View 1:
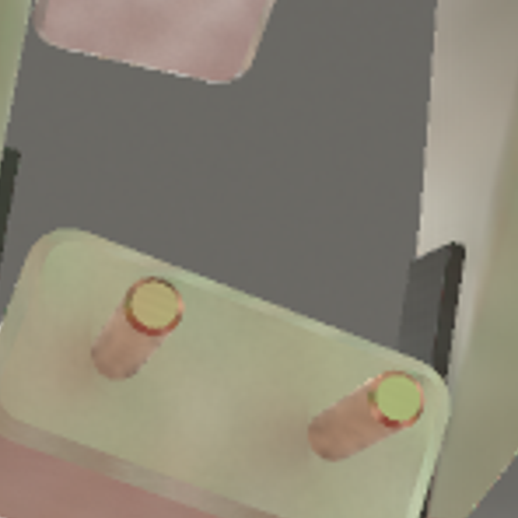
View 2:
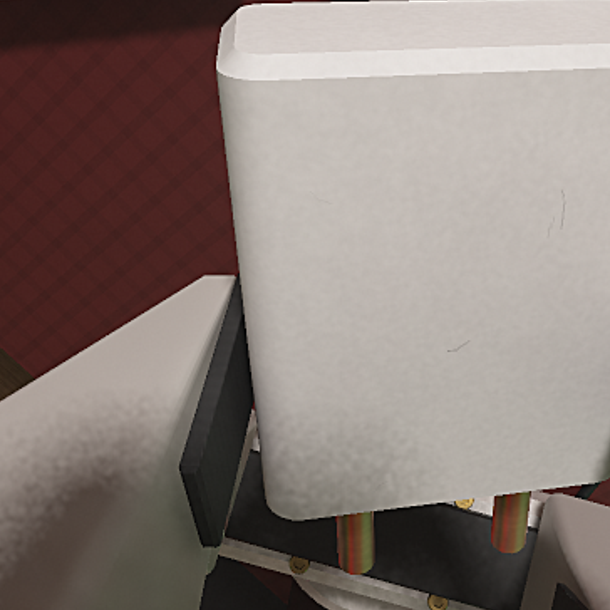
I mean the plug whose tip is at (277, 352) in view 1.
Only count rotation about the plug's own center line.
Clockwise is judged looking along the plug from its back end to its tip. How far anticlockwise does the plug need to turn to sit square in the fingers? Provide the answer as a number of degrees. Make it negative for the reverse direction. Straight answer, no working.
-10

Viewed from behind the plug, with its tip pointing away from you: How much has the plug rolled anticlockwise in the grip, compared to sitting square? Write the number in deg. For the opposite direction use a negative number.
10
